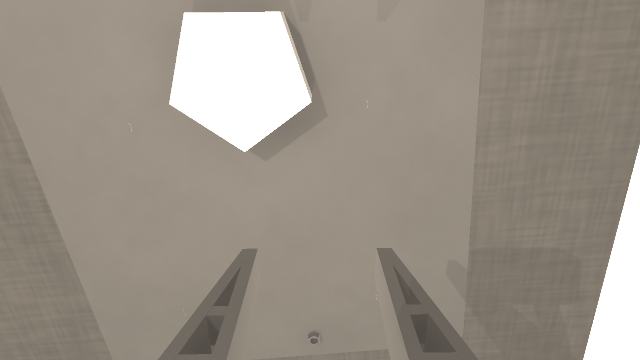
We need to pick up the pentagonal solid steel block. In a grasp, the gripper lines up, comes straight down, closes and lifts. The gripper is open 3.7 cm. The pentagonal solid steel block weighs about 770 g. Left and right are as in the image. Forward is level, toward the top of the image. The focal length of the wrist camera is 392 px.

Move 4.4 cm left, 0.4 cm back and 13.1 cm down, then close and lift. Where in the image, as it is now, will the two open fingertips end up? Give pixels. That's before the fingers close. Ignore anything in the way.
(217, 146) and (276, 146)

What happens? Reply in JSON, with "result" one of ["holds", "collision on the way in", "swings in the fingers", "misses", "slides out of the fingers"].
{"result": "slides out of the fingers"}
